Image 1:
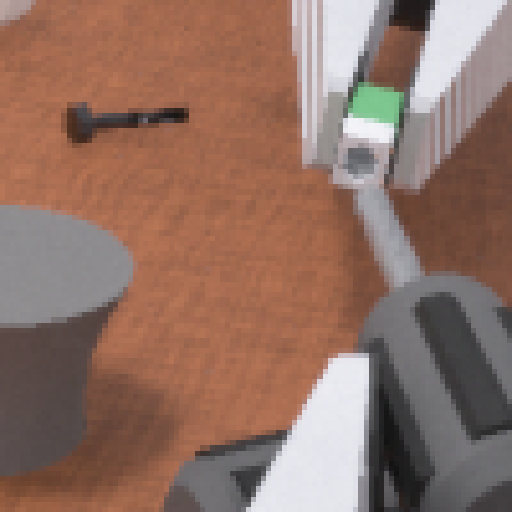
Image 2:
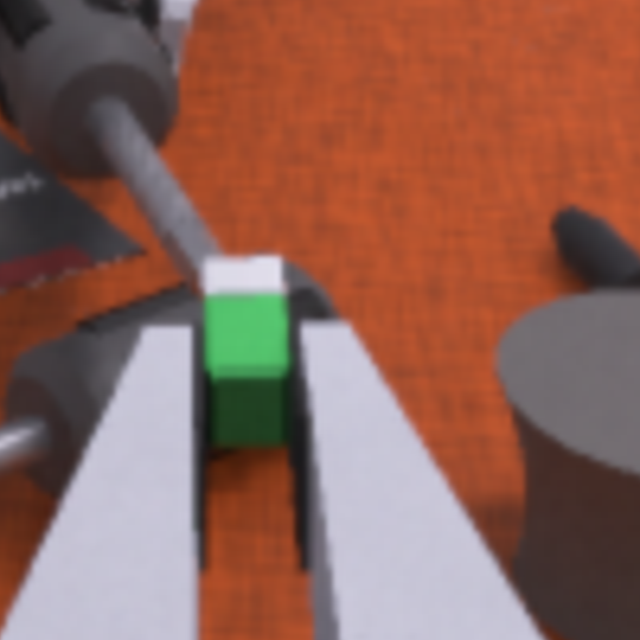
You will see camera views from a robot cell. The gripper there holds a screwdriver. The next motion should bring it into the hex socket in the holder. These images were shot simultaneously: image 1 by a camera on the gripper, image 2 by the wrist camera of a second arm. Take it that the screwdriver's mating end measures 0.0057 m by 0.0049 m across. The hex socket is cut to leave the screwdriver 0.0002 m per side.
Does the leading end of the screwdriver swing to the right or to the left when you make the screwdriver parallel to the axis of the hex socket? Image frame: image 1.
right

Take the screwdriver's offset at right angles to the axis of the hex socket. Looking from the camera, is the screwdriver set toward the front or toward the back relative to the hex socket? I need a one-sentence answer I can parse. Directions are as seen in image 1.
It is set toward the back.

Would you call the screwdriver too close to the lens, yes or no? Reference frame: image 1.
No

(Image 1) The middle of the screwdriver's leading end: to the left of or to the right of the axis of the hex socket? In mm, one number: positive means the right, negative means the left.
3.1

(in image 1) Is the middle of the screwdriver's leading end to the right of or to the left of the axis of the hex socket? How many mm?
3.1 mm right

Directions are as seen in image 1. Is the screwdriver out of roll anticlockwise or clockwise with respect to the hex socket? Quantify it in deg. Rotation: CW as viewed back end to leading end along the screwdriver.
Can't tell exactly from this view: probably between 8° anticlockwise and 41° anticlockwise. A closer look or another angle would help.
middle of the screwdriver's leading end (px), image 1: (369, 199)
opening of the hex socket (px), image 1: (360, 164)
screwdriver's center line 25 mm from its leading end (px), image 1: (401, 270)
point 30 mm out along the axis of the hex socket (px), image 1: (335, 244)
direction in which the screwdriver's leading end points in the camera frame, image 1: [-0.25, -0.40, 0.88]
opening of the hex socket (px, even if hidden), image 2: (242, 296)
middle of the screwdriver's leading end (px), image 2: (214, 283)
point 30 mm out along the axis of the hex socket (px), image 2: (236, 180)
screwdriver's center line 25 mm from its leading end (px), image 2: (150, 183)
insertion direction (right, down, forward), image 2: [0.02, 0.38, -0.93]
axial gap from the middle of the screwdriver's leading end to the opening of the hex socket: 7.6 mm
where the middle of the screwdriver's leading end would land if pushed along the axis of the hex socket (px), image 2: (215, 315)
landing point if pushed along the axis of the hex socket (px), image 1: (375, 180)
